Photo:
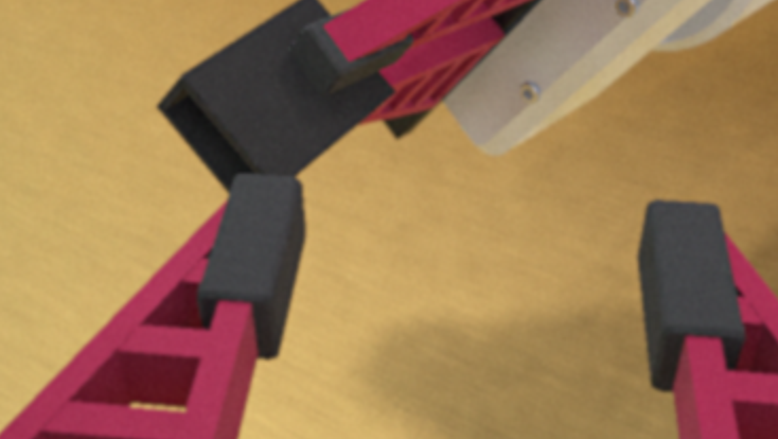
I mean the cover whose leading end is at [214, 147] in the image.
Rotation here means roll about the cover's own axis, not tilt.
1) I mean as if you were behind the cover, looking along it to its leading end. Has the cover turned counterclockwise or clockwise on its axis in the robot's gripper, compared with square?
Counterclockwise
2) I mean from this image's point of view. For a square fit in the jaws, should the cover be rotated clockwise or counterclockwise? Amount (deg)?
Counterclockwise, 4°
